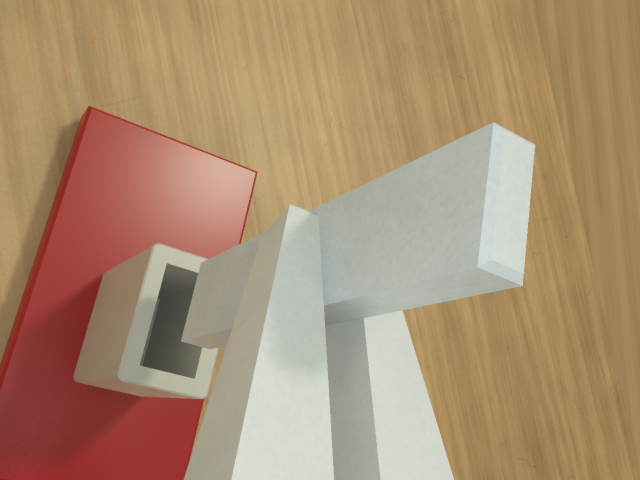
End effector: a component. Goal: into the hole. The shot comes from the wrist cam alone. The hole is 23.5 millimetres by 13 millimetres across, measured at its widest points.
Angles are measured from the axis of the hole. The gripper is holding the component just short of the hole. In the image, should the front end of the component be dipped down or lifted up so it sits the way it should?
up
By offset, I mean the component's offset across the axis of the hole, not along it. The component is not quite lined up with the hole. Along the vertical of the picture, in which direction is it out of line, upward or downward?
Upward
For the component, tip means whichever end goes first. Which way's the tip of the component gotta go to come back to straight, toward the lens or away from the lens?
Away
